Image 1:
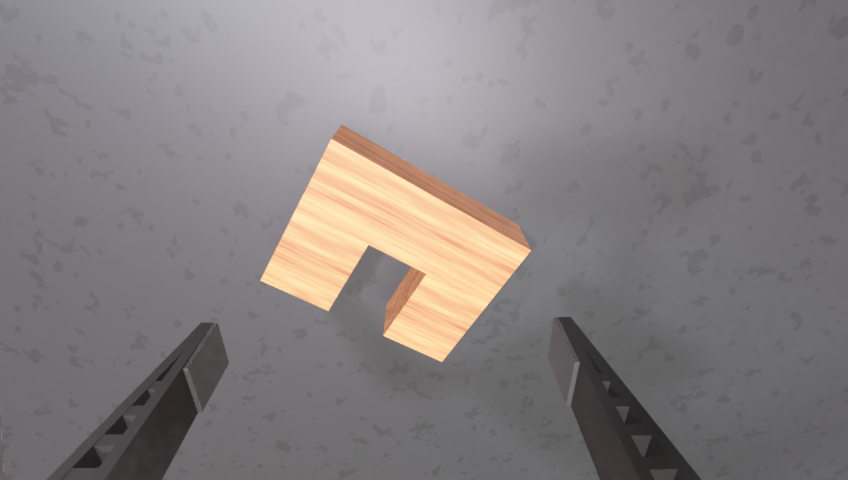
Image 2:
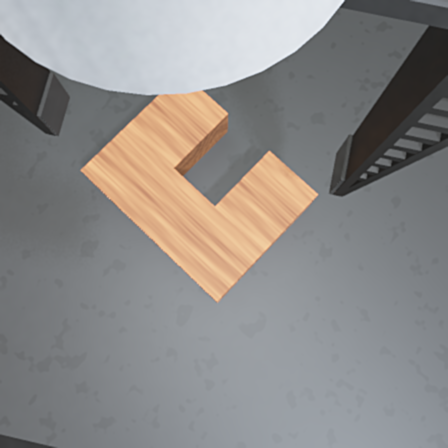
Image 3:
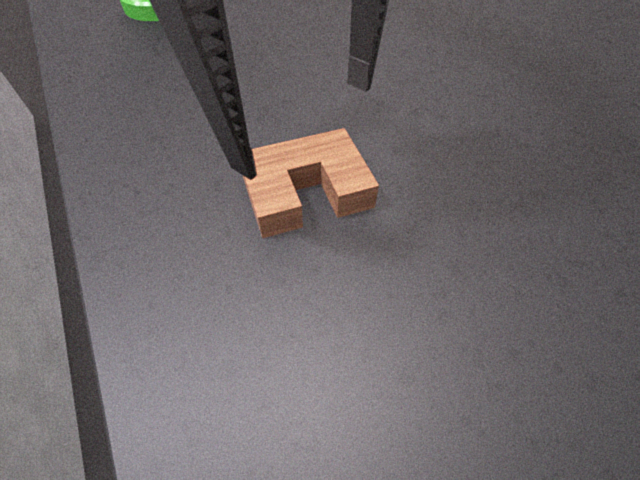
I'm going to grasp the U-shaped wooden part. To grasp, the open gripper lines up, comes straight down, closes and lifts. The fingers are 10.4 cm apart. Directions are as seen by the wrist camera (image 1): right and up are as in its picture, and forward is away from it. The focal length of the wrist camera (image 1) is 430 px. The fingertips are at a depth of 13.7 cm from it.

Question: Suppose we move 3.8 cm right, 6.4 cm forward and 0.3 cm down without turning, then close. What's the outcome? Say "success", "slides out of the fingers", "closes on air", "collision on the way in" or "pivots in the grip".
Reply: success

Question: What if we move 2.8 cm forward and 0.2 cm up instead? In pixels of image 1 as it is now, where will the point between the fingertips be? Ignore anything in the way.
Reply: [394, 319]

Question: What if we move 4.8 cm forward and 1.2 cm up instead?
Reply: [397, 285]

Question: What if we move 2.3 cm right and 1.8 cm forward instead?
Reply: [456, 328]

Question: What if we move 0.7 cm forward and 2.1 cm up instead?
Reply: [389, 271]
